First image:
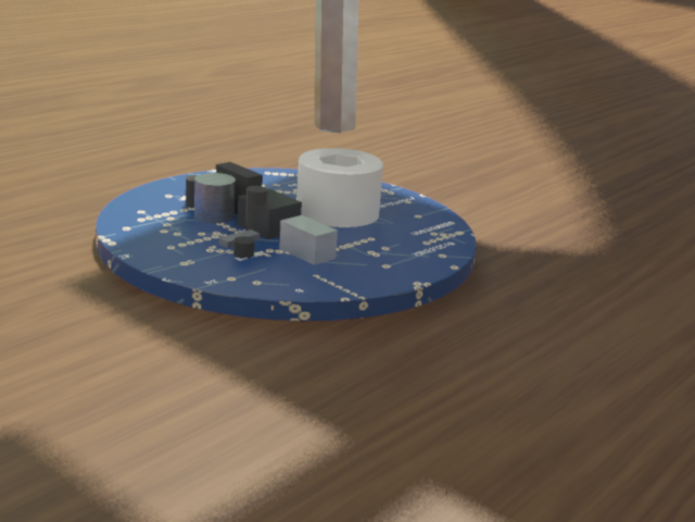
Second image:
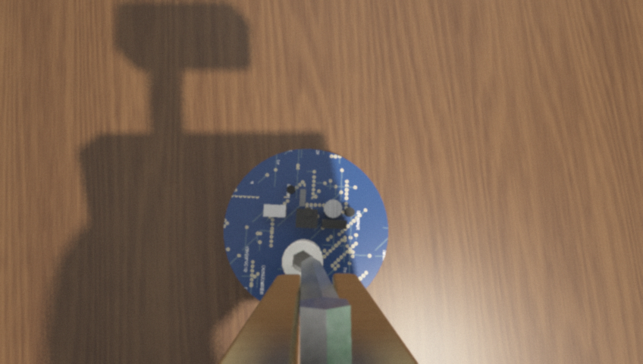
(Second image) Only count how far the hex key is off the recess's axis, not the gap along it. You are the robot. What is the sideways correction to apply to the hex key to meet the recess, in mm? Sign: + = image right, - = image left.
-3.5 mm

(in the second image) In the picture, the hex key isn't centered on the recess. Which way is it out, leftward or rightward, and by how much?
Rightward, 3.5 mm

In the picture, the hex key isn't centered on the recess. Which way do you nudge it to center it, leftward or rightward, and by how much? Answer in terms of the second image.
Leftward, 3.5 mm

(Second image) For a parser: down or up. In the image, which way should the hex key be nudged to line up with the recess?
up

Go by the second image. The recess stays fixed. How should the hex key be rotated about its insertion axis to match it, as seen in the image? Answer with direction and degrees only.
clockwise 3.3 degrees

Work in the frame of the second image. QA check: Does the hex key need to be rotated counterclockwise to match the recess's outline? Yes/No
No

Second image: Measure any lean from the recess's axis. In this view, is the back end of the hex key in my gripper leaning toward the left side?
No

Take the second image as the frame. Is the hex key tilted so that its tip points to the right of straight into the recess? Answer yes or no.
no

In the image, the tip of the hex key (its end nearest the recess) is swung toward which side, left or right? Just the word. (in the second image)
left
